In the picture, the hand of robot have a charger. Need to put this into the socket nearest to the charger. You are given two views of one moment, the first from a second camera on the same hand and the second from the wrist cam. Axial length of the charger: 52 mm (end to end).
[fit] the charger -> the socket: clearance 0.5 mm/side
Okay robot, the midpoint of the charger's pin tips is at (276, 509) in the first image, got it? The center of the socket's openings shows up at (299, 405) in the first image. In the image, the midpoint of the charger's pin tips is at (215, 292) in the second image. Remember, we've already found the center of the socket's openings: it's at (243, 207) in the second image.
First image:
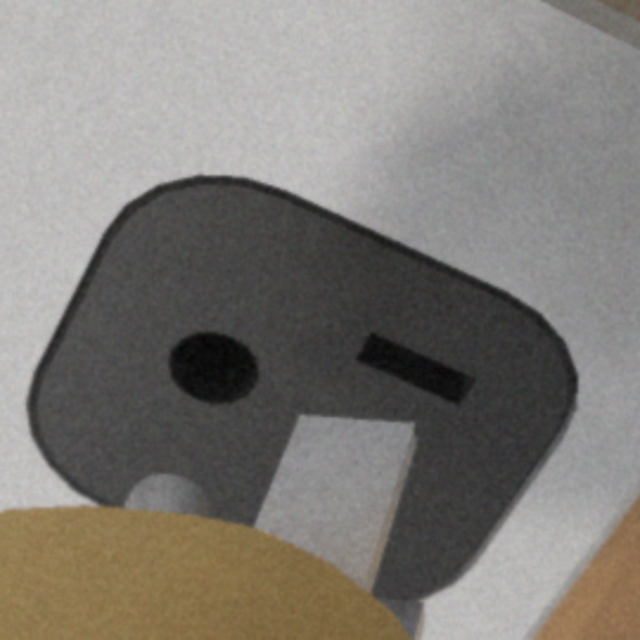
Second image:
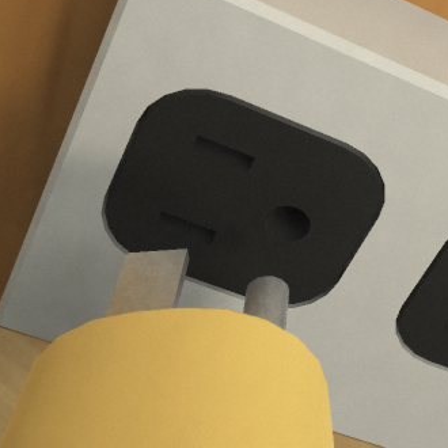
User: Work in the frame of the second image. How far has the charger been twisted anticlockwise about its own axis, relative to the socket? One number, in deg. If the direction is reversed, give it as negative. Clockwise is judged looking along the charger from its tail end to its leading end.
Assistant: 28

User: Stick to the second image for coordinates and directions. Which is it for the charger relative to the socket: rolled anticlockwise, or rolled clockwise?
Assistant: Anticlockwise

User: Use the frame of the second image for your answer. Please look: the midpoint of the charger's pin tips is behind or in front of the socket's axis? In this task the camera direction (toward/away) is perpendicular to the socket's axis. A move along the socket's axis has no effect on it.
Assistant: Behind

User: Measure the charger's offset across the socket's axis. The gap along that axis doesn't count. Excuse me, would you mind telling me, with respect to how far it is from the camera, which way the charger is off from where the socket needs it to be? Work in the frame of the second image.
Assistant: Too far from the camera

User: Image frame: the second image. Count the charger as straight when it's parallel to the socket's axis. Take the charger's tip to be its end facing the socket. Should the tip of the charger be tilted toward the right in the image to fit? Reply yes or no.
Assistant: yes

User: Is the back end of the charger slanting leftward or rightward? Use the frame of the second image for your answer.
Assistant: It slants rightward.
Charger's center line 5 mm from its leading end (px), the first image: (249, 575)
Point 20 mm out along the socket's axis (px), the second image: (206, 331)
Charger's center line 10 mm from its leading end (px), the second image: (201, 365)
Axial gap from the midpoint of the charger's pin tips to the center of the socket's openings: 11.7 mm
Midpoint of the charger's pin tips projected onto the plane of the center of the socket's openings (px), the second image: (236, 224)
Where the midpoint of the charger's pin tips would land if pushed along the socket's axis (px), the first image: (315, 372)
